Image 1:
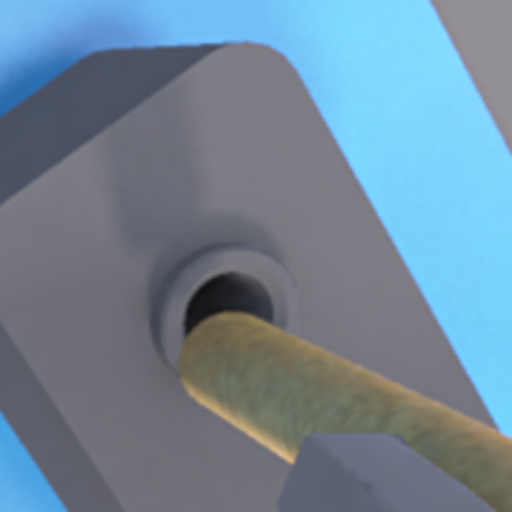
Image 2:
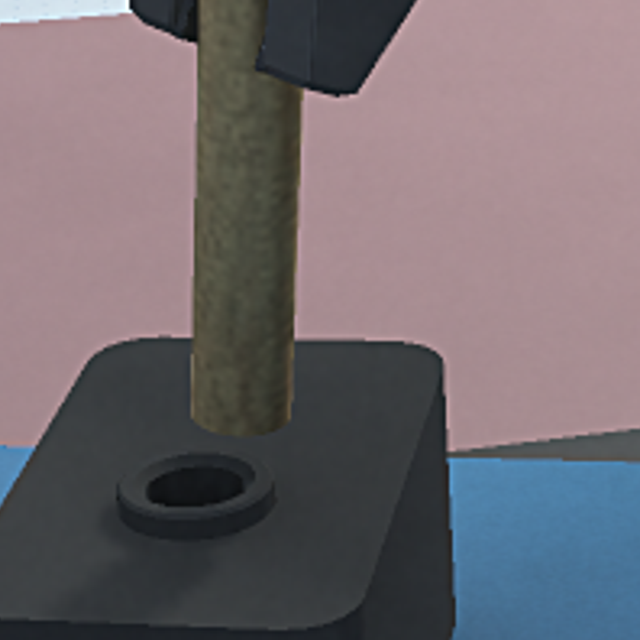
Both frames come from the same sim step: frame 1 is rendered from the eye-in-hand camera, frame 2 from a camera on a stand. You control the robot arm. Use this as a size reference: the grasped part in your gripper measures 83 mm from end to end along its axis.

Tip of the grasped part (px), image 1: (228, 360)
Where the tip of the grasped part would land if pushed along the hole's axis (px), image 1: (188, 345)
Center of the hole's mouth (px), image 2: (194, 479)

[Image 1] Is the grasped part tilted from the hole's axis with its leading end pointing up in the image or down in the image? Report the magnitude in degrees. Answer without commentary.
Up, 4 degrees

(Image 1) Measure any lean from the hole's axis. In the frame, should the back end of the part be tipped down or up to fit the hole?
up
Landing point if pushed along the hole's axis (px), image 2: (246, 484)
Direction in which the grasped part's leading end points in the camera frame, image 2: [-0.01, 0.90, 0.44]

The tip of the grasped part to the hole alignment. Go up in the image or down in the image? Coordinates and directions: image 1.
Up

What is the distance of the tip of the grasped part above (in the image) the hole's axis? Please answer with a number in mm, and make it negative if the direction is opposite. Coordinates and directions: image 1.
-4

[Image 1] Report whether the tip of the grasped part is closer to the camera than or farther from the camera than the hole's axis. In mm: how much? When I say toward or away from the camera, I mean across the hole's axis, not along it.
Closer, 4 mm

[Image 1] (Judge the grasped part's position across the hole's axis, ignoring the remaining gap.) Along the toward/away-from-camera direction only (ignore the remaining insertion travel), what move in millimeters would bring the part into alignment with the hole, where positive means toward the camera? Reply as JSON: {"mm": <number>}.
{"mm": -4}
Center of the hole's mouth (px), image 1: (233, 320)
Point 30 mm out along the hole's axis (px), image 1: (437, 386)
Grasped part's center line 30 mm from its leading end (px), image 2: (249, 116)
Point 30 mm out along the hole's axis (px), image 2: (169, 186)

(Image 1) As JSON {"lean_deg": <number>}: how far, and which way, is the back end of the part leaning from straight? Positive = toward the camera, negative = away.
{"lean_deg": 5}

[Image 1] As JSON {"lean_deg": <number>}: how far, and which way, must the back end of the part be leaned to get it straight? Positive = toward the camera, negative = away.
{"lean_deg": -5}
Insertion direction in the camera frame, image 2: [0.08, 0.92, 0.39]
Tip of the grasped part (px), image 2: (240, 412)
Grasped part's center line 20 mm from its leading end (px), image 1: (334, 420)

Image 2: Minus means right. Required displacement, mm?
5 mm

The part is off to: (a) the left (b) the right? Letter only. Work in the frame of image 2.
b
